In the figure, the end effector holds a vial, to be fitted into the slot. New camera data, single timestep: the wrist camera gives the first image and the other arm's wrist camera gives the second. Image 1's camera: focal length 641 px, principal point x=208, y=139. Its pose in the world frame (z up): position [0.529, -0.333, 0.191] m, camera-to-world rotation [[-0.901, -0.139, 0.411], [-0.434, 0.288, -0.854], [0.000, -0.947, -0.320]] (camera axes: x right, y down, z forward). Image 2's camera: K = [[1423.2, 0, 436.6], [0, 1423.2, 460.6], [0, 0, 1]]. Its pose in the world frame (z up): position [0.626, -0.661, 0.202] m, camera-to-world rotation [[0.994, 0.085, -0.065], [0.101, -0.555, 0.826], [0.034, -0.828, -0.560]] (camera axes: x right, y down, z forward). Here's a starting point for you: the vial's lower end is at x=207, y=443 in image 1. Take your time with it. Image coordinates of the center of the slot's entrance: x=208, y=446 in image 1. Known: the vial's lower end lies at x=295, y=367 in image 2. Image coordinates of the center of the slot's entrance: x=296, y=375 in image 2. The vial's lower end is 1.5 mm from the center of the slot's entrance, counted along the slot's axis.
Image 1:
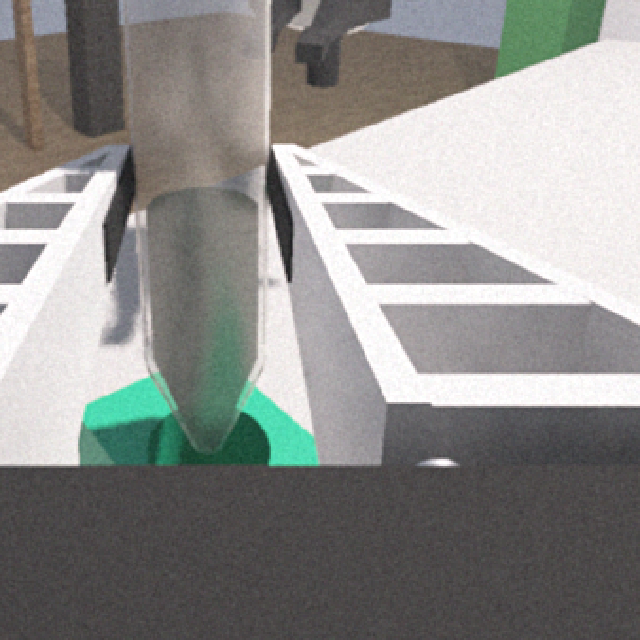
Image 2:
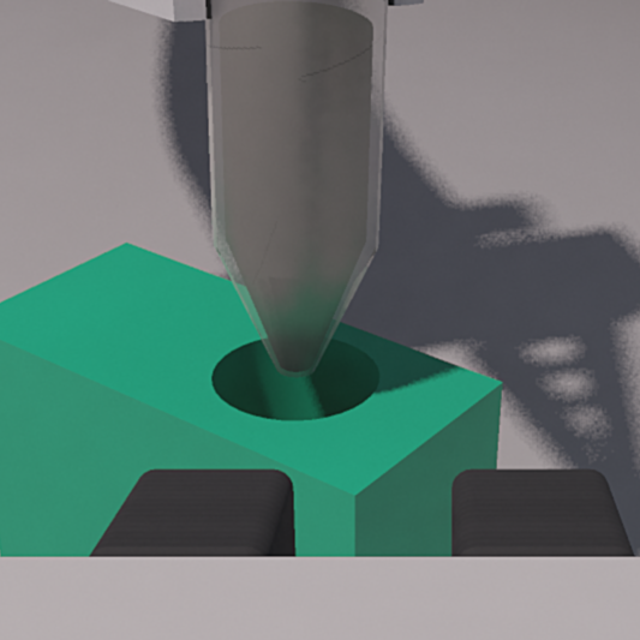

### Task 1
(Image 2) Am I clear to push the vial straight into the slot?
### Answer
Yes. It's lined up and straight, so guide it straight in.
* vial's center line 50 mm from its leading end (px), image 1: x=203, y=257
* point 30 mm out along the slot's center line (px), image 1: x=208, y=342
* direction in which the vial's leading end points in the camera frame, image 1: [0.02, 0.95, 0.30]
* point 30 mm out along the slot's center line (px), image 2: x=292, y=222
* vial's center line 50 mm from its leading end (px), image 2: x=296, y=97
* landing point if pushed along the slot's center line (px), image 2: x=296, y=374
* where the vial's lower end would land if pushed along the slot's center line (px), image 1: x=207, y=448
